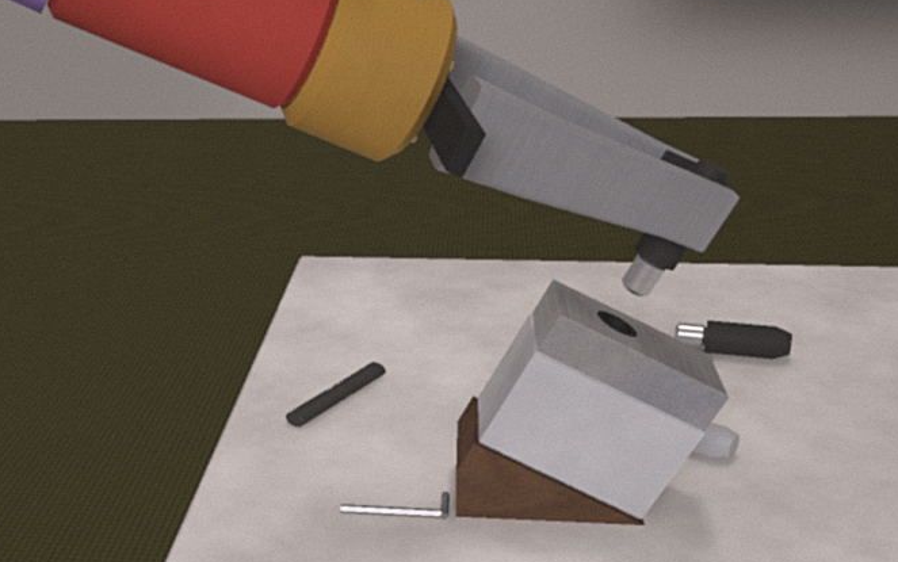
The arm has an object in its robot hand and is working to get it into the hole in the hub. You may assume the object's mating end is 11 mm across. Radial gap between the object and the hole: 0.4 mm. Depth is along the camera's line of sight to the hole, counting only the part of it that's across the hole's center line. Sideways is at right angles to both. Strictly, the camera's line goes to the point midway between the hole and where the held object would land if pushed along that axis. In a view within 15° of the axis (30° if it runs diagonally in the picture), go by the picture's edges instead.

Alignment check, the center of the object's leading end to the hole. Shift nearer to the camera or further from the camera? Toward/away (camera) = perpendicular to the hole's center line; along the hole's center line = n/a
Nearer
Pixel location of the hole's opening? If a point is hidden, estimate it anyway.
[617, 323]
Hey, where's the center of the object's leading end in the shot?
[632, 290]
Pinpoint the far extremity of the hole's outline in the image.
[619, 319]
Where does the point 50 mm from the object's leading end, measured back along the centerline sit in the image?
[712, 169]
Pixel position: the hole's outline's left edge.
[603, 315]
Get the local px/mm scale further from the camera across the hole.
0.8
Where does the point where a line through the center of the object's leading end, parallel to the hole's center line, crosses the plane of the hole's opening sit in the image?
[615, 317]
